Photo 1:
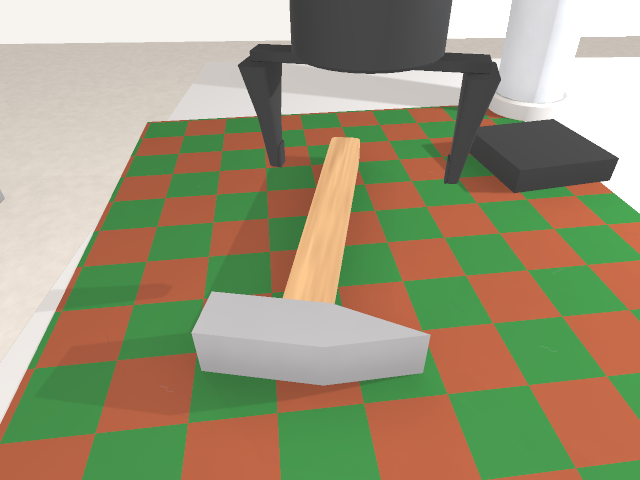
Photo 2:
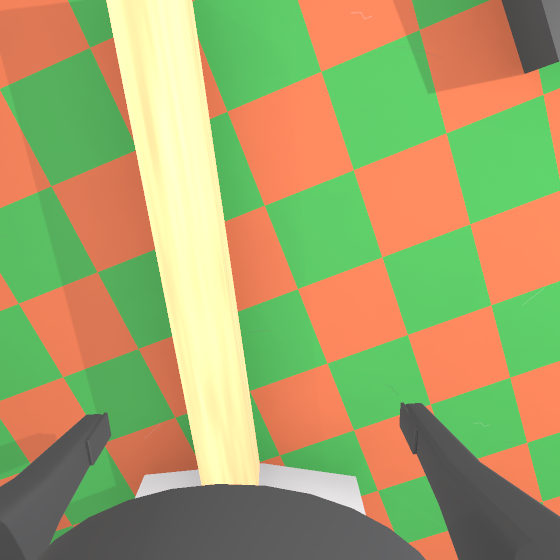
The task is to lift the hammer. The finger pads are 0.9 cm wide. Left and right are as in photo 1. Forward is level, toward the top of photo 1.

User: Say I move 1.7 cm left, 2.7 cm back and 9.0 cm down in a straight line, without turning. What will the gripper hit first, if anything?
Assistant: The table
